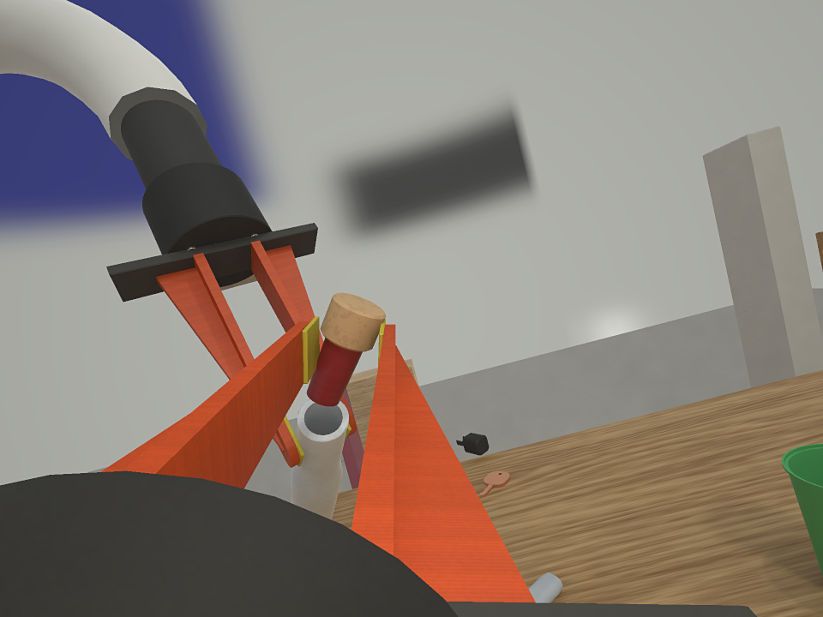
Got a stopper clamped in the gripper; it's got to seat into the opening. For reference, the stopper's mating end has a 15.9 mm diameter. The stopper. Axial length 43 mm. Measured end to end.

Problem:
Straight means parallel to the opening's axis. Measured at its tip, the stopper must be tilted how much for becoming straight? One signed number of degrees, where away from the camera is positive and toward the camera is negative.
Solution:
+29°

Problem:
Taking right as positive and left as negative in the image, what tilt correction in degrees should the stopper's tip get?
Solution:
14°

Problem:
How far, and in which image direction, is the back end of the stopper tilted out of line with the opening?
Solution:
14° to the right

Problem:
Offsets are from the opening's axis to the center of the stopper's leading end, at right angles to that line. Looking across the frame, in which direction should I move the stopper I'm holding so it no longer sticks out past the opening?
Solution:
To the right.

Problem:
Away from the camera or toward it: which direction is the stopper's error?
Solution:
Away from the camera.

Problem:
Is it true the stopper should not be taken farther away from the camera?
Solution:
Yes

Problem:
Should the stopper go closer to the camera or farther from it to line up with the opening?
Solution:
Closer
